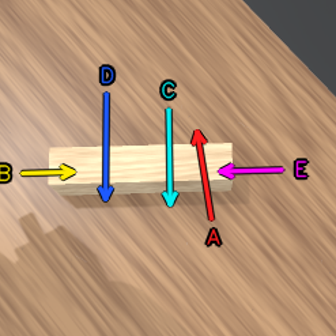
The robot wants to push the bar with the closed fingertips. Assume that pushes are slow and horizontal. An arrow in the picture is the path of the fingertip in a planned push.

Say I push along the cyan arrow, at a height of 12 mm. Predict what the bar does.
It slides, and turns clockwise by about 45° (seen from above).
